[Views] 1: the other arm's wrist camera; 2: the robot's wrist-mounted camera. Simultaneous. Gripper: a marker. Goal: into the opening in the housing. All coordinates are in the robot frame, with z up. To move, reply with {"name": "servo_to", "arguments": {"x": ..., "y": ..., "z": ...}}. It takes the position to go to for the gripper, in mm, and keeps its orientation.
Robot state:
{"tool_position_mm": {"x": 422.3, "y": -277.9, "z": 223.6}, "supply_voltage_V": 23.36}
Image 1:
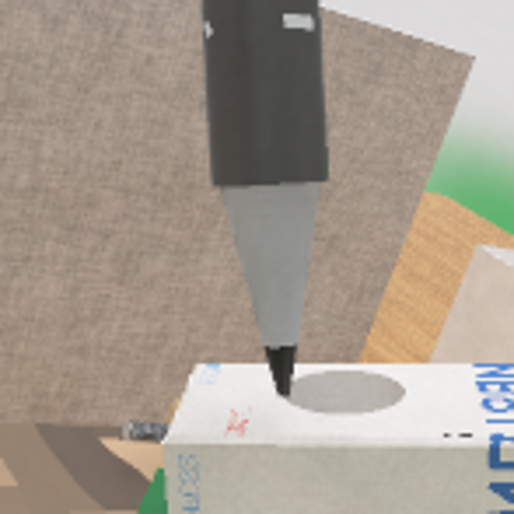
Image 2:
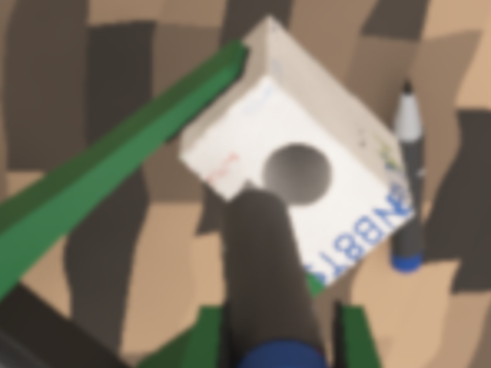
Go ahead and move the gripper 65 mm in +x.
{"name": "servo_to", "arguments": {"x": 487.3, "y": -277.9, "z": 223.6}}
